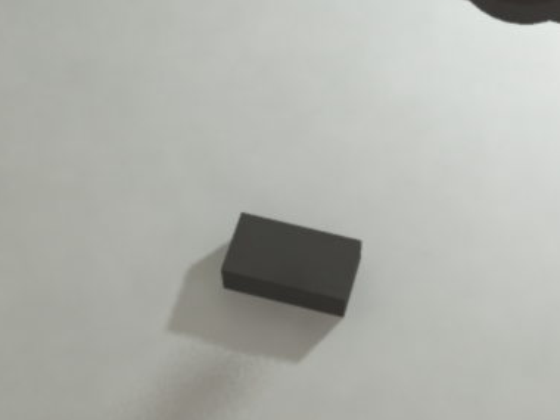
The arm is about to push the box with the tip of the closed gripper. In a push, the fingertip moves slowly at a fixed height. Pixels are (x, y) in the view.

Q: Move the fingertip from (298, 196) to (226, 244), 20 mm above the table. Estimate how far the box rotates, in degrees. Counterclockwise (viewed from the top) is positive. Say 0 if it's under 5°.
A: 35
